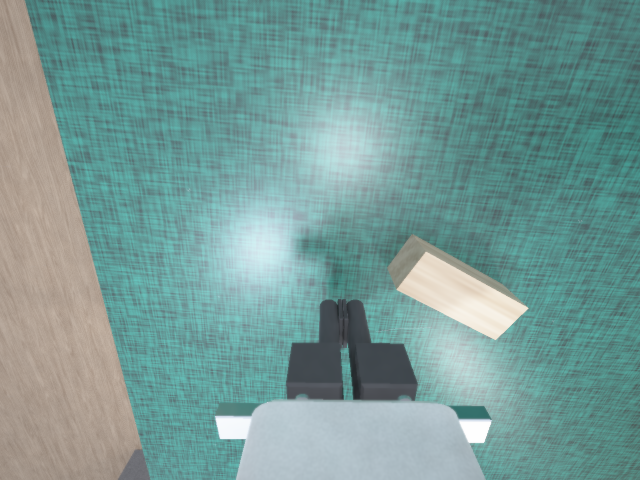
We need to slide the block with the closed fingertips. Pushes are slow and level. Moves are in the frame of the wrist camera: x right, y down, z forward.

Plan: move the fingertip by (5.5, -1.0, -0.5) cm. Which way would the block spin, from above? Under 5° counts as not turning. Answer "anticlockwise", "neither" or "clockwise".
clockwise

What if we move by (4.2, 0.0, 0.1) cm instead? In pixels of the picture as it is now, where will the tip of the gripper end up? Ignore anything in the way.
(415, 312)

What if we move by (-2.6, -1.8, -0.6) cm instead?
(295, 283)

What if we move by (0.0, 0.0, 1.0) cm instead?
(340, 308)
